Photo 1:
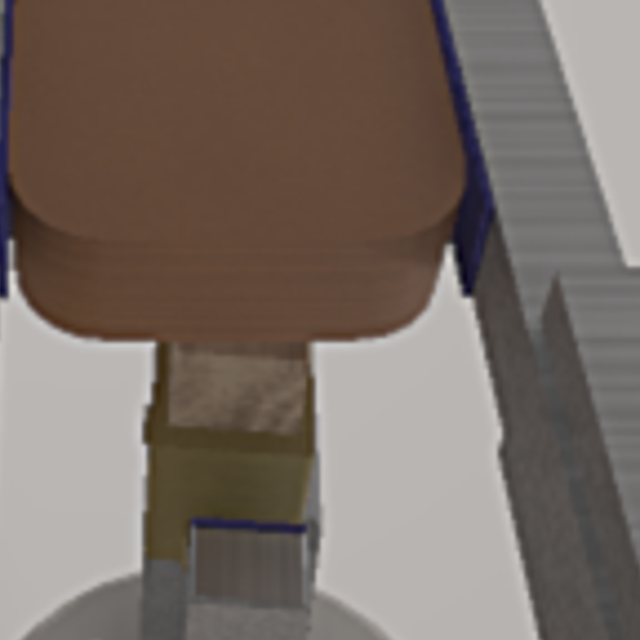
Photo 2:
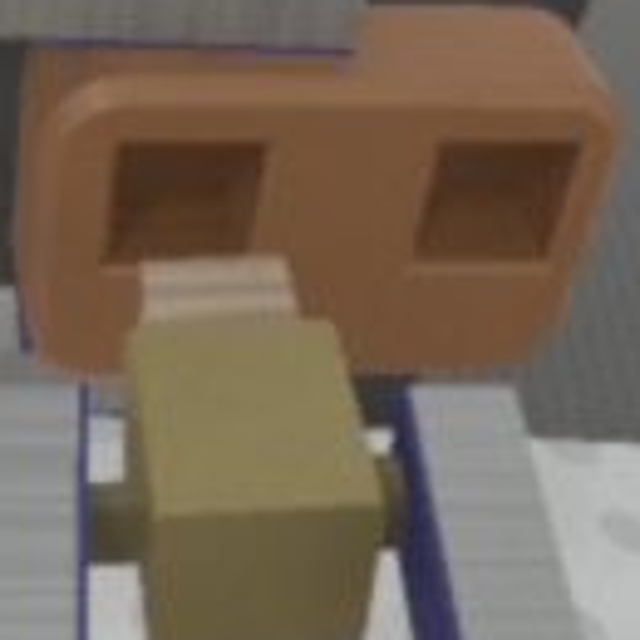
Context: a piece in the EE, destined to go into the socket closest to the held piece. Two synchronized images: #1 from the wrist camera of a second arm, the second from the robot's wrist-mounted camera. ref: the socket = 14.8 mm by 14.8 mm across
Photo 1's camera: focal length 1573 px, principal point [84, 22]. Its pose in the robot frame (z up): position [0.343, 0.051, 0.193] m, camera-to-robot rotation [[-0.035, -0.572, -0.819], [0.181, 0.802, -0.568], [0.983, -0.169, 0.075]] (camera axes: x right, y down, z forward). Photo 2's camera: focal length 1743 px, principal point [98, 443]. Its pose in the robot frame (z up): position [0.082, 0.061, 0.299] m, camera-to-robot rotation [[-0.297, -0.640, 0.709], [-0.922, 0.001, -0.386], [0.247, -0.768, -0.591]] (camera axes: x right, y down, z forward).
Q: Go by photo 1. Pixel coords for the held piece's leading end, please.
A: [241, 303]
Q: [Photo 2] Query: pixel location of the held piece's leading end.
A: [207, 311]
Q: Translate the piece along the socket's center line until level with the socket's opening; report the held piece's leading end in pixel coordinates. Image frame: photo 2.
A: [183, 223]
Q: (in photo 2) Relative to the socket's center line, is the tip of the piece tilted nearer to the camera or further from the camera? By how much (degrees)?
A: 1 deg further
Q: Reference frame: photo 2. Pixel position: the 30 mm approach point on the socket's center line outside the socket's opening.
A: [244, 415]
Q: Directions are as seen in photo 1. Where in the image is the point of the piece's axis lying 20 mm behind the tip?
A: [228, 419]
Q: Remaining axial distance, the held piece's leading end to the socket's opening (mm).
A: 14 mm
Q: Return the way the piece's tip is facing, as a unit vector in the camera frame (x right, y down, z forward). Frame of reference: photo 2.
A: [-0.08, -0.68, 0.73]
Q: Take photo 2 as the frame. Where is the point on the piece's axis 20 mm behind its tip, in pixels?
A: [238, 460]
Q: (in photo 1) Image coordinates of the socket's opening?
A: [269, 214]
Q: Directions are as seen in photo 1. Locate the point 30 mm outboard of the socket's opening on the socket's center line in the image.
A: [245, 391]
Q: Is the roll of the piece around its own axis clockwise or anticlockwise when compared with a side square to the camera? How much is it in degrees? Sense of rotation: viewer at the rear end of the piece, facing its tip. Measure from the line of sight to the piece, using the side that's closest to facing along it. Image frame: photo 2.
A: 12 deg clockwise
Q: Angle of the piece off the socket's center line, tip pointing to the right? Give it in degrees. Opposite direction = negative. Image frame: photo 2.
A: 3
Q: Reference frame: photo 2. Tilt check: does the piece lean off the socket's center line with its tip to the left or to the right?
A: right
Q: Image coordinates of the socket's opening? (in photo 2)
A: [186, 210]
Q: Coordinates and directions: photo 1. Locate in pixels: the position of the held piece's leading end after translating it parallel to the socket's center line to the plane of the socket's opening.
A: [252, 215]
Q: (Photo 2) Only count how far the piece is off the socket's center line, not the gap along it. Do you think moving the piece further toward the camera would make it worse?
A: No
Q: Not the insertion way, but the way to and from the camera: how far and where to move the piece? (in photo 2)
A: 1 mm closer to the camera
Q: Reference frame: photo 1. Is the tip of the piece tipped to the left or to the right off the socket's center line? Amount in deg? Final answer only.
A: 0 deg
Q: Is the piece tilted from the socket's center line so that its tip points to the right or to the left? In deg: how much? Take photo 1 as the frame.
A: 0 deg
